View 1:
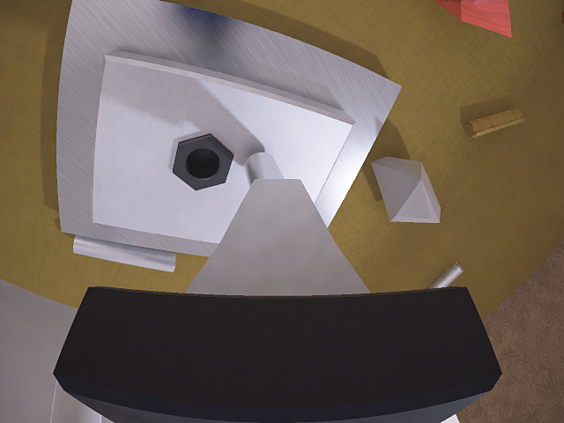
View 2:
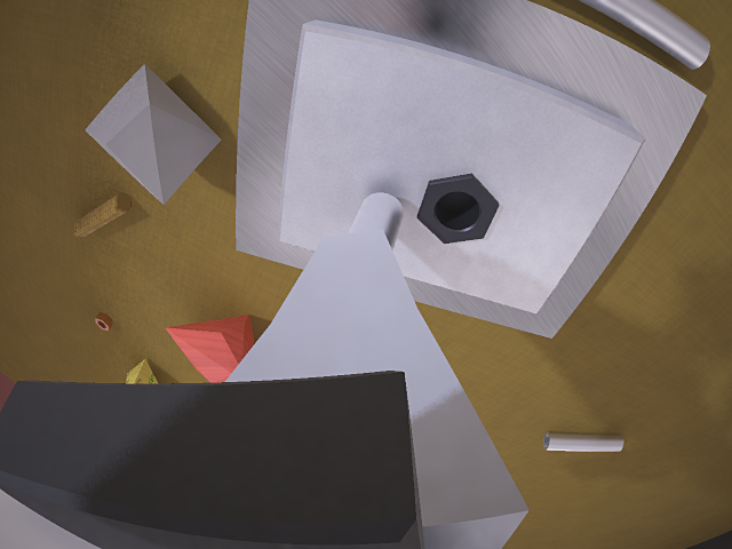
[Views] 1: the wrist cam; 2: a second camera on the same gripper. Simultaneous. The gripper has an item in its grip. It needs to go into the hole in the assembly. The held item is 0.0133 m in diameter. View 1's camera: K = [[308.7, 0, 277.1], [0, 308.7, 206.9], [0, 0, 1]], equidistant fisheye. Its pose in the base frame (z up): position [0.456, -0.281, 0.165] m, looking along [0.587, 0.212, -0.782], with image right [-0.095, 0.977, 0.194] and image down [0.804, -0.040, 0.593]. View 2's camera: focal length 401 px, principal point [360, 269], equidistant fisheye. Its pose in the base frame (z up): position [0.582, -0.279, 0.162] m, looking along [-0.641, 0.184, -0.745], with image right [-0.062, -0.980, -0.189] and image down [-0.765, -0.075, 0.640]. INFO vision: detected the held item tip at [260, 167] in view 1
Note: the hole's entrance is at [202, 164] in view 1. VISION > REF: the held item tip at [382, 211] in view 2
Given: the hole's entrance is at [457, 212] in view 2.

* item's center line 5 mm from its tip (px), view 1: [262, 173]
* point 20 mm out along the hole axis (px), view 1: [202, 192]
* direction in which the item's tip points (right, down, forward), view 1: [-0.25, -0.59, 0.77]
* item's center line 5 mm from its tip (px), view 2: [379, 220]
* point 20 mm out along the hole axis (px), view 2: [458, 251]
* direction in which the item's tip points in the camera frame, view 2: [0.25, -0.64, 0.73]
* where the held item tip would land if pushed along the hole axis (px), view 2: [383, 207]
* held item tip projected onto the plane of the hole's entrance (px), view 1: [259, 164]
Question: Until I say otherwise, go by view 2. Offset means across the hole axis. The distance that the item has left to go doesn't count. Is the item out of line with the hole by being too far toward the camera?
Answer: No
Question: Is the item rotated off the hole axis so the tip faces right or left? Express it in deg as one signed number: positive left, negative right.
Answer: -3
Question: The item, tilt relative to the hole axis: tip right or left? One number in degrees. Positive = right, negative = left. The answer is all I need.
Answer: 3
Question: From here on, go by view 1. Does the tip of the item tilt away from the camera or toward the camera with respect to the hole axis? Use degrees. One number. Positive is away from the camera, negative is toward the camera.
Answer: 0
